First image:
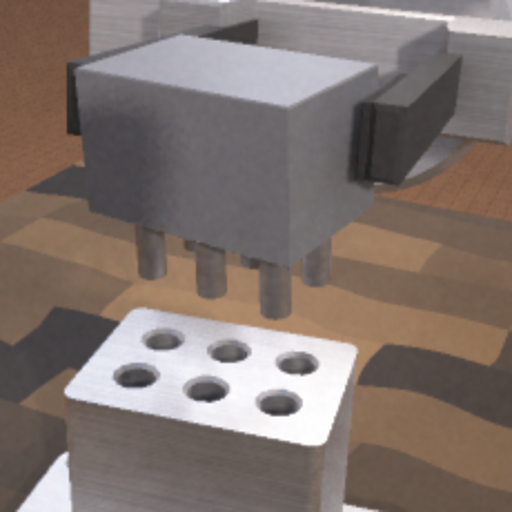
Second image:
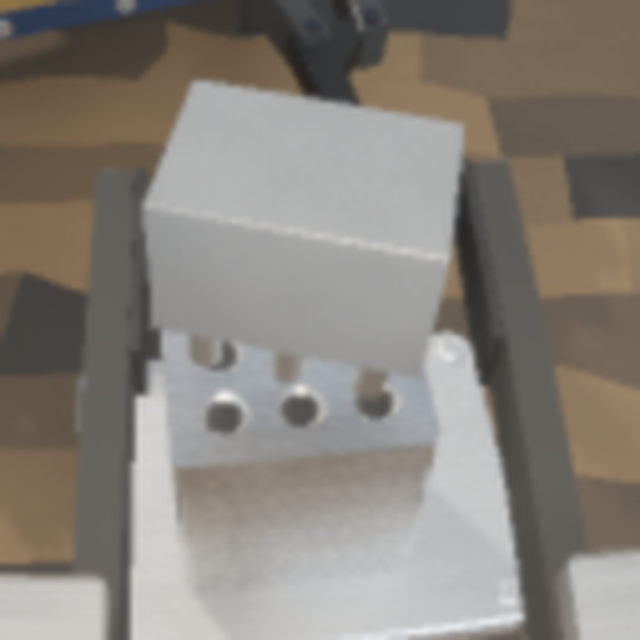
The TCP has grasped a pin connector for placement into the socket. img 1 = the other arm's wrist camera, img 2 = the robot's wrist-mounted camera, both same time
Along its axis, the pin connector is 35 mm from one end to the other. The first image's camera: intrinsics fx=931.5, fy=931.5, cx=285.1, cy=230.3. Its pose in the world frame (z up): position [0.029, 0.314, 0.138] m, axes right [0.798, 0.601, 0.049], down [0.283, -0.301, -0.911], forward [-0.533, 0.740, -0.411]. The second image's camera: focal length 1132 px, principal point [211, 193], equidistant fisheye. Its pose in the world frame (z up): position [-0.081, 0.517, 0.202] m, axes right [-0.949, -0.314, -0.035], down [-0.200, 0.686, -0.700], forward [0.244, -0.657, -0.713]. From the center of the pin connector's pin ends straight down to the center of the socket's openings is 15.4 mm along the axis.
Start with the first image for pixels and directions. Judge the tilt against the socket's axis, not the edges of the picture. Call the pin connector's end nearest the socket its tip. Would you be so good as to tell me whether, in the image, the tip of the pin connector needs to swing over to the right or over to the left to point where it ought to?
It needs to swing 3° over to the left.

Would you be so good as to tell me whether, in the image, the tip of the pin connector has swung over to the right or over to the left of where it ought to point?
It has swung 3° over to the right.

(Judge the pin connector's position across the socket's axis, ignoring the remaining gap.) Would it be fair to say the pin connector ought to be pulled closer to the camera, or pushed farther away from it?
pulled

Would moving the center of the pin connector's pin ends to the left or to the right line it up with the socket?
left

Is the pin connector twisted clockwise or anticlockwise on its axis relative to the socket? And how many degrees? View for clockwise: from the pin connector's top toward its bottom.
clockwise, 18°

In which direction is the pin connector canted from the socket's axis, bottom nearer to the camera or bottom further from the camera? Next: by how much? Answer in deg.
further, 1°

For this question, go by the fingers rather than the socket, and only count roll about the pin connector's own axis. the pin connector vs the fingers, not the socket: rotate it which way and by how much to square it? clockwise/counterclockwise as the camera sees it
counterclockwise, 14°

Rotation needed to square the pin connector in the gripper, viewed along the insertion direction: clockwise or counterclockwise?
Counterclockwise
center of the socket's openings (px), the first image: [218, 369]
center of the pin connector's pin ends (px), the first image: [233, 276]
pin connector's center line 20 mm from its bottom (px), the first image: [230, 161]
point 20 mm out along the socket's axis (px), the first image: [220, 260]
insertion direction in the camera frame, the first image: [-0.05, 0.91, 0.41]
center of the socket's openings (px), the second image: [296, 376]
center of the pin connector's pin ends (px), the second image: [294, 338]
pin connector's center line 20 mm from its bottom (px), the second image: [304, 244]
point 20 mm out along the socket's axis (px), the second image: [299, 296]
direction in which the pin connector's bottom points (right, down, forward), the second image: [-0.01, 0.72, 0.69]
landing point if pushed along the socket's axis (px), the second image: [292, 397]
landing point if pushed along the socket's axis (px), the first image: [231, 357]
